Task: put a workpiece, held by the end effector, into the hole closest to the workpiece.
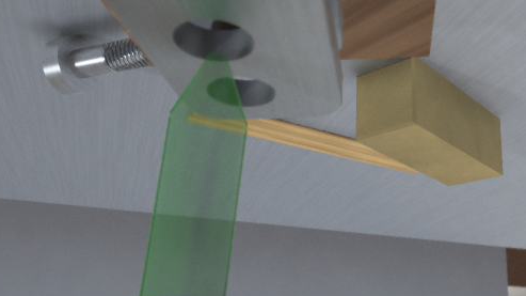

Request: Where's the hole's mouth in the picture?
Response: [214, 41]
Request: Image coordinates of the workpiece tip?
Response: [218, 57]
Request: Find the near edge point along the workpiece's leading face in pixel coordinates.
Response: [218, 53]
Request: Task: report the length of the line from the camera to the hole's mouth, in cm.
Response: 13.4 cm
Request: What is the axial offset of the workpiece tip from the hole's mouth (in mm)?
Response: 1.8 mm
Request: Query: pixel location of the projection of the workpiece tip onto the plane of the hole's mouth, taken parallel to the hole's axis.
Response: [218, 49]
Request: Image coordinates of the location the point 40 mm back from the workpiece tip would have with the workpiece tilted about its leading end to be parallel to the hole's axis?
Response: [206, 243]
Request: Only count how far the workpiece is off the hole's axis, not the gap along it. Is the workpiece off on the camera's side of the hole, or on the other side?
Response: the other side
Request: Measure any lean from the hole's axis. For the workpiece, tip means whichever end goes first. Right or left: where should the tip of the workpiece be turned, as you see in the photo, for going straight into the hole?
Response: left
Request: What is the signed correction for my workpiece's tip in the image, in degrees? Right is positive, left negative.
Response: -4.3°
